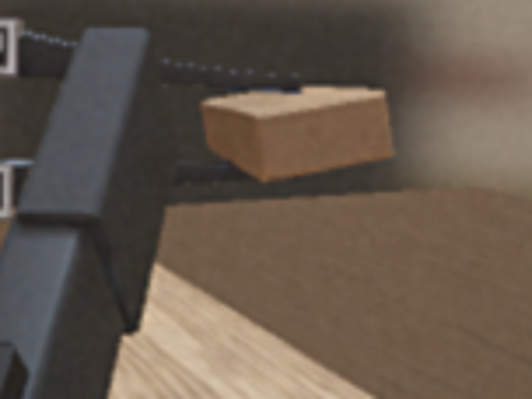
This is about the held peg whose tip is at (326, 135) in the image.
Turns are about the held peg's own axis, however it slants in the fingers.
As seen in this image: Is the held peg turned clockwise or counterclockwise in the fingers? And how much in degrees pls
12.0° counterclockwise
